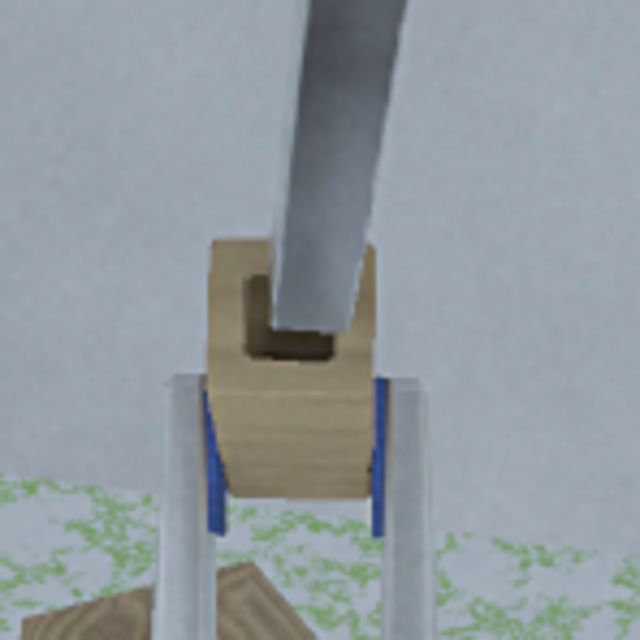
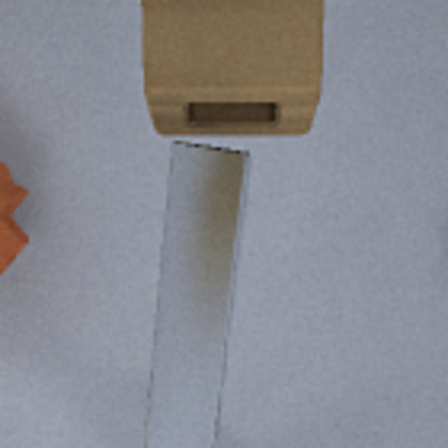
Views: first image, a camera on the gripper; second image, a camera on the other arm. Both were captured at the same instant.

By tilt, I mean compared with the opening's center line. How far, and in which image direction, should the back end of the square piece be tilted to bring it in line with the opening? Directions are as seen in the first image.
8.5° to the left

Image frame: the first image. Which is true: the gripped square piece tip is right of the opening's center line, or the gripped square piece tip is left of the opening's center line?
Right

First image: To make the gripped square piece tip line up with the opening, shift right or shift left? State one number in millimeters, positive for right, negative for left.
-1.9

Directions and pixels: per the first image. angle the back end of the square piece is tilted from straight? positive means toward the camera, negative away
-7.1°

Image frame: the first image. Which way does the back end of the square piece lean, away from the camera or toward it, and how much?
Away from the camera, 7.1 degrees.
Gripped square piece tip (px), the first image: (309, 297)
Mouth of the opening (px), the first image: (291, 315)
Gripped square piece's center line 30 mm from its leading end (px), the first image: (347, 22)
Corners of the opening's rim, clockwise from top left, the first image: (247, 271), (337, 274), (335, 359), (244, 356)
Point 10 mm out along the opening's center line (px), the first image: (285, 251)
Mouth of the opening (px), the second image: (232, 115)
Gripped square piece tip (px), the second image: (213, 149)
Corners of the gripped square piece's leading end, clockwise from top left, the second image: (171, 139), (250, 152), (253, 158), (179, 146)
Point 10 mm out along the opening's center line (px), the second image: (232, 226)
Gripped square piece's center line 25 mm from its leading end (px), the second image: (186, 403)
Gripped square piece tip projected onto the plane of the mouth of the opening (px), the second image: (213, 115)
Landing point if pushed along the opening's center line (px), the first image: (310, 315)

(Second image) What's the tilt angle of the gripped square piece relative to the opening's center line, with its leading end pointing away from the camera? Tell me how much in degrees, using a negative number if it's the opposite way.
-7.9

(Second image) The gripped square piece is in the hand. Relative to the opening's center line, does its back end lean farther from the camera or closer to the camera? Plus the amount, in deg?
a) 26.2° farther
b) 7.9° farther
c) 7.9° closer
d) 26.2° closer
b
